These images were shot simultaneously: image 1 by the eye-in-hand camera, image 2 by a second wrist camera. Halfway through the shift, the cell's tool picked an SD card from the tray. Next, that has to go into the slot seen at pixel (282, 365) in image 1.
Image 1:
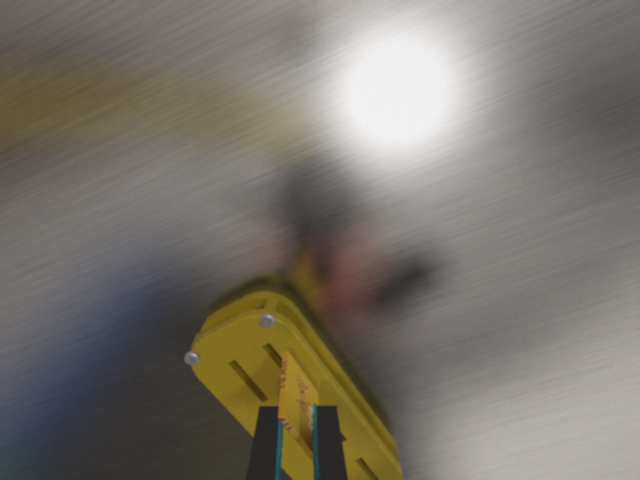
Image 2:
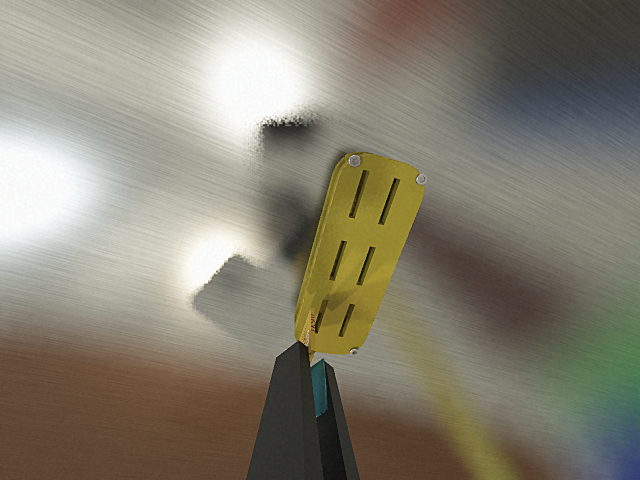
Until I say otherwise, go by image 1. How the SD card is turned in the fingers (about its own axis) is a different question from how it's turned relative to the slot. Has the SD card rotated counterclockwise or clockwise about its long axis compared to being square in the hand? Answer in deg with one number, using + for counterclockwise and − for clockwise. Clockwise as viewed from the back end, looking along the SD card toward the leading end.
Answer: 30
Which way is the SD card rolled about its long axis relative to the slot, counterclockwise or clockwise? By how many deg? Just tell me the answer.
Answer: clockwise, 2°
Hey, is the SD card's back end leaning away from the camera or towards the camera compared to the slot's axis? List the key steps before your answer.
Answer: If it were straight, the SD card would be seen about 43° from end-on
It's seen about 40° from end-on
Its back end leans 43 - 40 = 3° towards the camera, so its leading end points away from the camera
Answer: towards
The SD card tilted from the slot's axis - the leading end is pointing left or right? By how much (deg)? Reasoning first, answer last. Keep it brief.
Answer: Leading end at (300, 372)
30 mm back along its center line: (300, 436)
If it were straight, that would be at (296, 439)
The difference has a component of 4.0 px right
At about 3.12 px/mm, that's 4.0 / 3.12 = 1.3 mm
Its back end leans asin(1.3 / 30) = 2° that way, so its leading end points left
Answer: left, 2°
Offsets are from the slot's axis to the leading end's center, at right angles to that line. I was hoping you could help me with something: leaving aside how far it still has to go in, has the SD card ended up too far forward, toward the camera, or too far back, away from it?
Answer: forward
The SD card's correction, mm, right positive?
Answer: -7.5 mm
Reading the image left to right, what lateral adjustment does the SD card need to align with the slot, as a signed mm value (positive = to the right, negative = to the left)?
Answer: -7.5 mm
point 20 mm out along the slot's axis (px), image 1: (277, 403)
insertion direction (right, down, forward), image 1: [0.01, -0.42, 0.91]
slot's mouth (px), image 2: (320, 316)
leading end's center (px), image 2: (306, 324)
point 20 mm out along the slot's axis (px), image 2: (324, 340)
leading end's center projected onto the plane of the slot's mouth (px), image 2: (305, 314)
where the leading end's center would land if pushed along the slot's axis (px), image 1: (302, 357)
